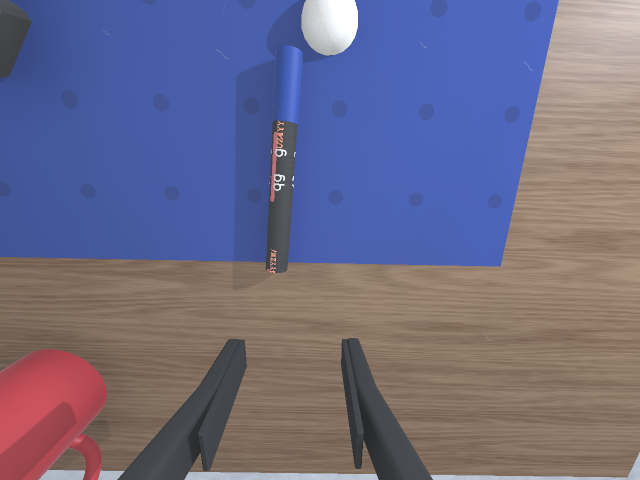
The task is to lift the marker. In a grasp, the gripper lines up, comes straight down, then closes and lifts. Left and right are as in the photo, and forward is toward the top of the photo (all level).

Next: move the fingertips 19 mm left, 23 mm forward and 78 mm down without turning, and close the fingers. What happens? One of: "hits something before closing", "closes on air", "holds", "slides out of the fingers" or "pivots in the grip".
holds

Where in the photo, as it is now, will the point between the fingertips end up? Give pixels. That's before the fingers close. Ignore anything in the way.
(276, 255)

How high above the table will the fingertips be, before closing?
4 mm

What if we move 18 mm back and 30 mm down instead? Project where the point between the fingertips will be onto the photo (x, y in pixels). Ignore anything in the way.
(298, 343)

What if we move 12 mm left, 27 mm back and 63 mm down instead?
(285, 326)

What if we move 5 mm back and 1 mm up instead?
(294, 362)
